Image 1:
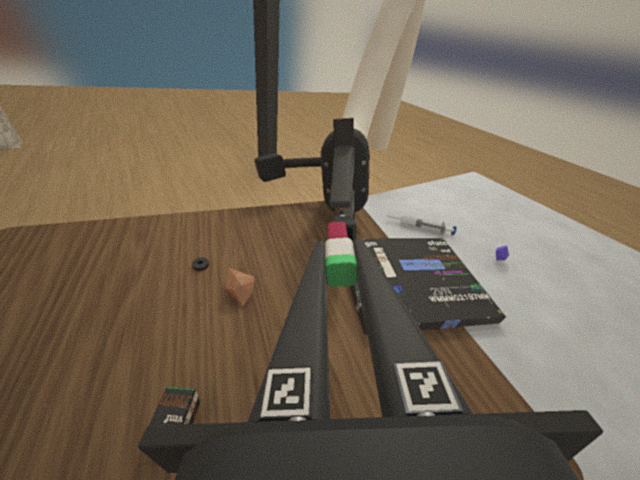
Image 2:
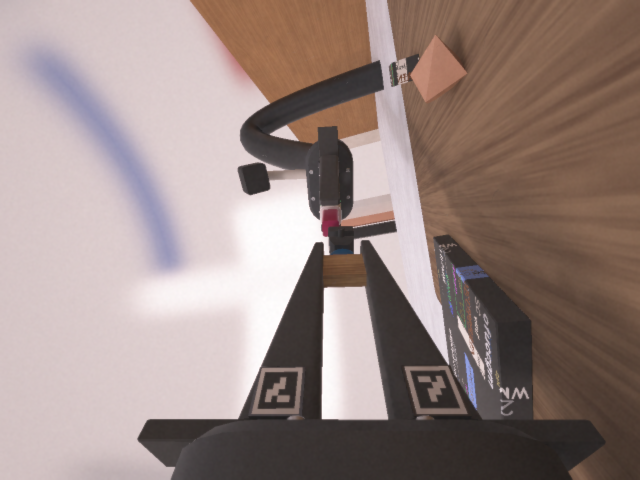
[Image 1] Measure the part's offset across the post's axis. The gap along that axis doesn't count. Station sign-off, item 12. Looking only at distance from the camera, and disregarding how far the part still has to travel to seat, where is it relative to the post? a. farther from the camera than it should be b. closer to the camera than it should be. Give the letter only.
a
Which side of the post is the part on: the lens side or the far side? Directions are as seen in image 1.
the far side
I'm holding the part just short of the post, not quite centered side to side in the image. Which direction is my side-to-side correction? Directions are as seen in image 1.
Leftward.
